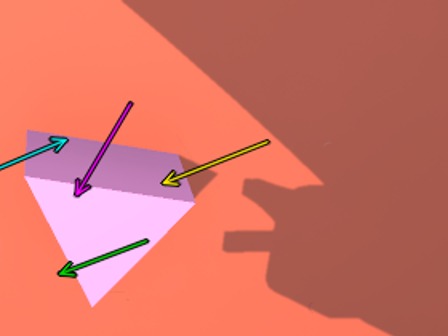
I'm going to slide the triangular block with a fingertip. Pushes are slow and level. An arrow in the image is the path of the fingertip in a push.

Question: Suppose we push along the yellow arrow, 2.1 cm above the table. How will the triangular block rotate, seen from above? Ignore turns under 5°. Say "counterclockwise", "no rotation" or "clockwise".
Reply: no rotation
